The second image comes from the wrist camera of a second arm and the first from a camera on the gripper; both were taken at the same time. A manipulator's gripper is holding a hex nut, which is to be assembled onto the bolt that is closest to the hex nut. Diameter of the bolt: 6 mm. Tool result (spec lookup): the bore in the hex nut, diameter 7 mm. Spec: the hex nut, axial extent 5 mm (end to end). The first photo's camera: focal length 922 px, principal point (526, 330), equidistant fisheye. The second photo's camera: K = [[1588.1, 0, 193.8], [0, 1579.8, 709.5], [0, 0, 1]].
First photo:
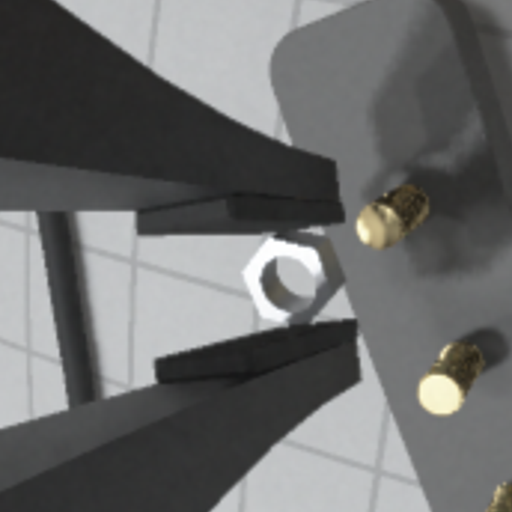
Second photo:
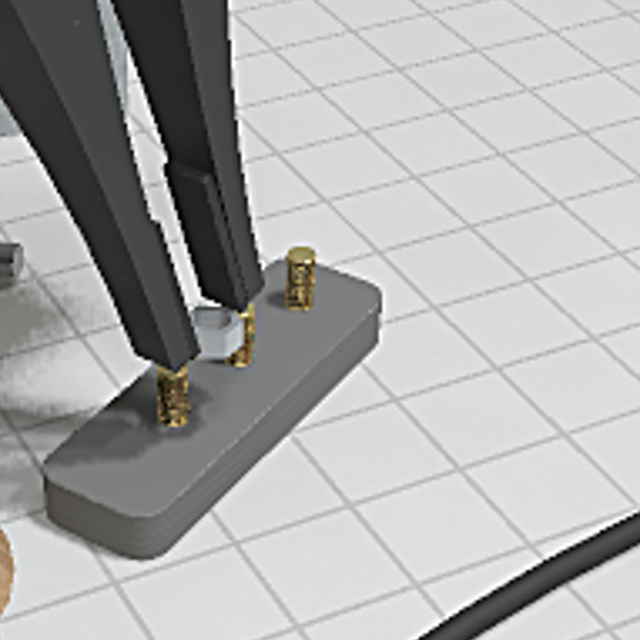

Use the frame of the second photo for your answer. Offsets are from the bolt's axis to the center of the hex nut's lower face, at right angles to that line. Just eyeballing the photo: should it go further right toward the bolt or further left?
It should go further left.
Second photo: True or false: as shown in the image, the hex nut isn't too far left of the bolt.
True
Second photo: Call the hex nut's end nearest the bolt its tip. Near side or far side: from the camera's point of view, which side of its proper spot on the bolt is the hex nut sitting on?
Near side
